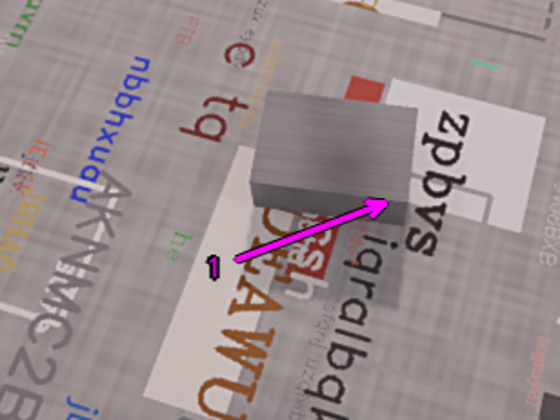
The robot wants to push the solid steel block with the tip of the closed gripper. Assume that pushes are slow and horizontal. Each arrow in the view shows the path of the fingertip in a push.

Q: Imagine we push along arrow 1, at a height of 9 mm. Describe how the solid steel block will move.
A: It slides, and turns counterclockwise by about 10° (seen from above).
